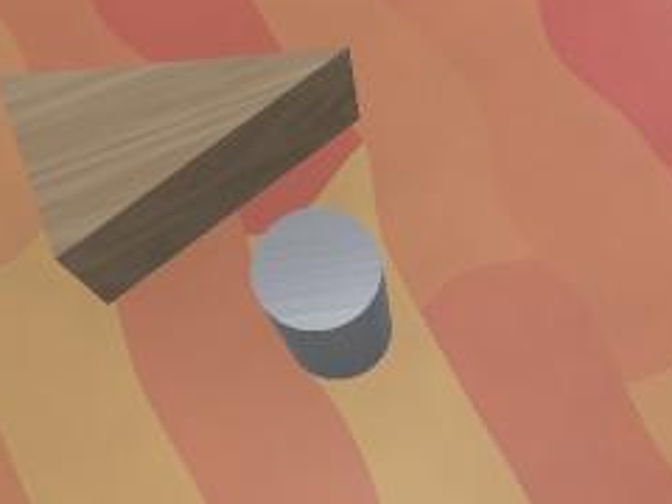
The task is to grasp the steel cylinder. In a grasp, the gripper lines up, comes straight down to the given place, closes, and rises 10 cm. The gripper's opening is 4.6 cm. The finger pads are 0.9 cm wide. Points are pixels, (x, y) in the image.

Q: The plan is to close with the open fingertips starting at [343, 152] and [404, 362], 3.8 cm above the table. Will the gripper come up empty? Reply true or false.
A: true
